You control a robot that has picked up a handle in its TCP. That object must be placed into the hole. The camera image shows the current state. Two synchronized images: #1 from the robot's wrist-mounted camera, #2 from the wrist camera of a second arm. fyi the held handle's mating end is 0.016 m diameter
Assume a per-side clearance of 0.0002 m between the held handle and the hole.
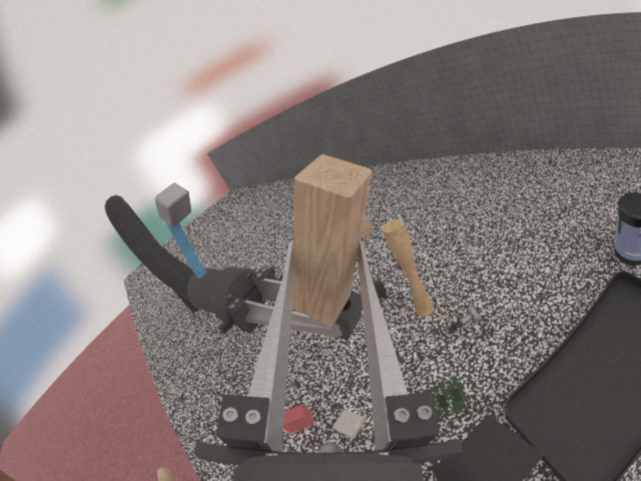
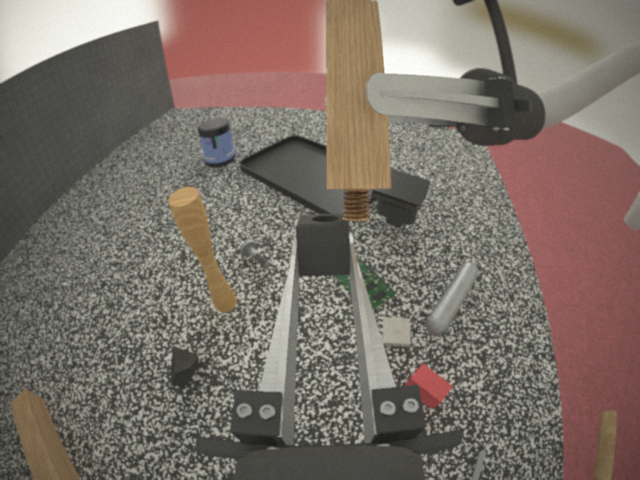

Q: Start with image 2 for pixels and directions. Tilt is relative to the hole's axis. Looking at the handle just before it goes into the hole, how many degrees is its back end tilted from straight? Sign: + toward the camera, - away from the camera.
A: -6°
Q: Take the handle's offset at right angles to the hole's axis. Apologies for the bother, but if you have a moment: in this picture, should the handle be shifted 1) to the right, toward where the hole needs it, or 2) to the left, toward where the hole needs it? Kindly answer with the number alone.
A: 2
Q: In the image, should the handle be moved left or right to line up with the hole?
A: Left
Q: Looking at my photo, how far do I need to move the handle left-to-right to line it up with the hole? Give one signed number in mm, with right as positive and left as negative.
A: -18.1 mm
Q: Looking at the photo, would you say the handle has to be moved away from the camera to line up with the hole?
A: Yes
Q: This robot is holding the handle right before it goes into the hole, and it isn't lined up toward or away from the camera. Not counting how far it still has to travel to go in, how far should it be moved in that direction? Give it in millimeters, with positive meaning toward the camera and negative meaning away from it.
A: -9.0 mm
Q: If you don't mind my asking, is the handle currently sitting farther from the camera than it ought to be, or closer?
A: closer
